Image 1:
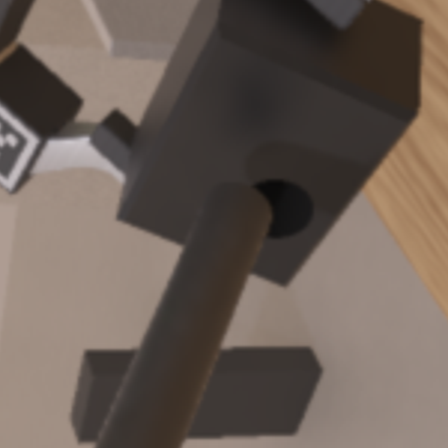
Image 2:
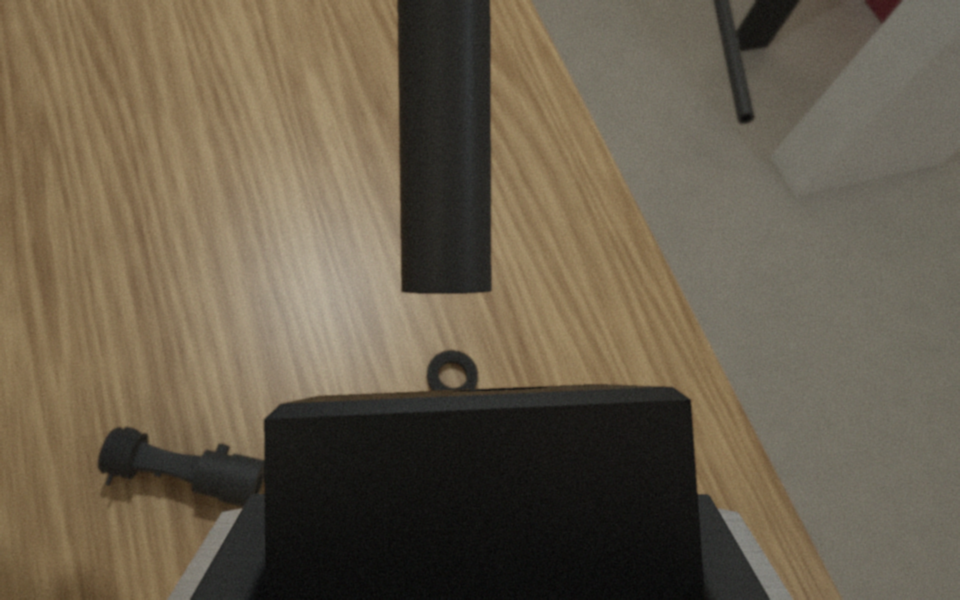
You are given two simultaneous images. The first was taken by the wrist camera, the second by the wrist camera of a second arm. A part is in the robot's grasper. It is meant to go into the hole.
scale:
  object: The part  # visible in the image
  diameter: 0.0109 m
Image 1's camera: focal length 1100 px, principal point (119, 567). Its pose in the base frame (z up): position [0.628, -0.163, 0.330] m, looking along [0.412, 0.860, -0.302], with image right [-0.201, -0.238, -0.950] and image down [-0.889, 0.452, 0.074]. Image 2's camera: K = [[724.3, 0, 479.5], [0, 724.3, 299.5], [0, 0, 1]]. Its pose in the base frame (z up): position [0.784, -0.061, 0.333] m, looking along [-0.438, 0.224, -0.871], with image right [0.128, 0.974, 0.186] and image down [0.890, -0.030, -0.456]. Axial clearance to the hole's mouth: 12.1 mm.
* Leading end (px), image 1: (237, 211)
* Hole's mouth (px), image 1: (275, 209)
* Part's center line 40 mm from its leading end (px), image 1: (159, 397)
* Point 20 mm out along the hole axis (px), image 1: (264, 297)
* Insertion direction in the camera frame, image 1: [0.16, -0.86, 0.48]
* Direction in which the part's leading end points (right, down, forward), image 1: [0.32, -0.80, 0.50]
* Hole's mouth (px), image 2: (499, 389)
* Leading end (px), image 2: (446, 291)
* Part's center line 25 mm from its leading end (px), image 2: (444, 78)
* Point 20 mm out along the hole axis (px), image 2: (492, 239)
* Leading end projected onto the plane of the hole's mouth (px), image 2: (450, 393)
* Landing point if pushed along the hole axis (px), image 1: (245, 158)

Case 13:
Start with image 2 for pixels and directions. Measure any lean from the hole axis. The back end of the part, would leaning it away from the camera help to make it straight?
Yes

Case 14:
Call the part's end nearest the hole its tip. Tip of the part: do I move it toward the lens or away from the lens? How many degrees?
Toward the lens, 10°

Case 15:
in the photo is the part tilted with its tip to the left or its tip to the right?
left

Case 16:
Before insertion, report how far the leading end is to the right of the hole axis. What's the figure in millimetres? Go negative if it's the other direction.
-6.1

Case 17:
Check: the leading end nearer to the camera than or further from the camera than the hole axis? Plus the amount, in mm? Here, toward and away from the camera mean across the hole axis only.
Nearer, 9.8 mm

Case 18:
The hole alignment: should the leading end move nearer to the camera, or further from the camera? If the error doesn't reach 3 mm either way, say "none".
Further

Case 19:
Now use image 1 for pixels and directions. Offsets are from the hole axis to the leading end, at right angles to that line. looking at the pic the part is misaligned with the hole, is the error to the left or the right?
to the left

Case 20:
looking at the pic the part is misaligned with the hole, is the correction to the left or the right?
to the right
